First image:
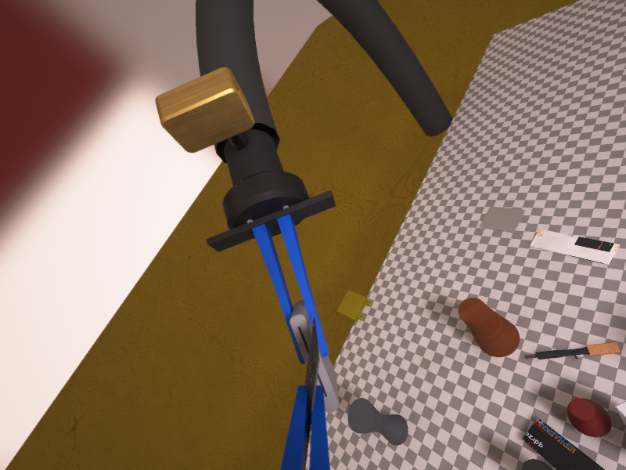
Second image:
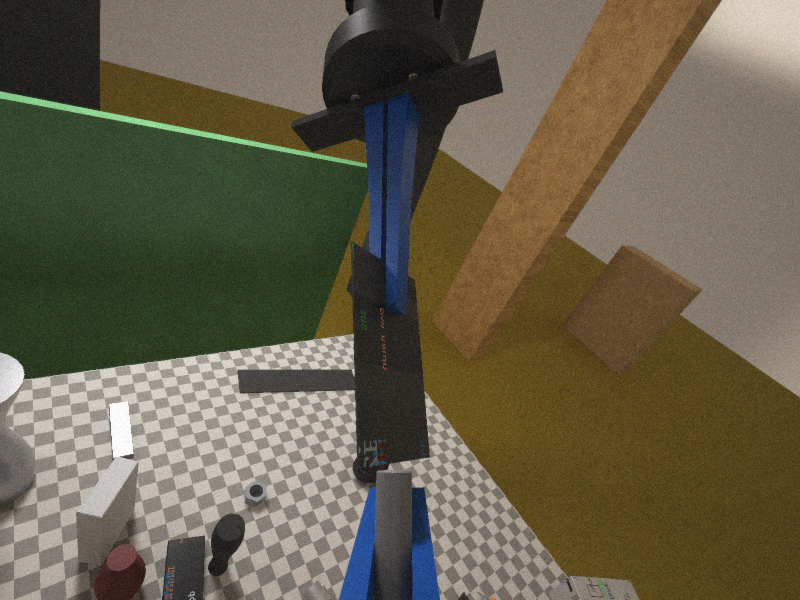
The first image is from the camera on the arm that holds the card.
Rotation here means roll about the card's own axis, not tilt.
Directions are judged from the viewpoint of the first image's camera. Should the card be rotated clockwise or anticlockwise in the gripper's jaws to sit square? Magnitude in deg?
Anticlockwise, 8.2°

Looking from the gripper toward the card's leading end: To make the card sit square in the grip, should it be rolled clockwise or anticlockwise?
Anticlockwise
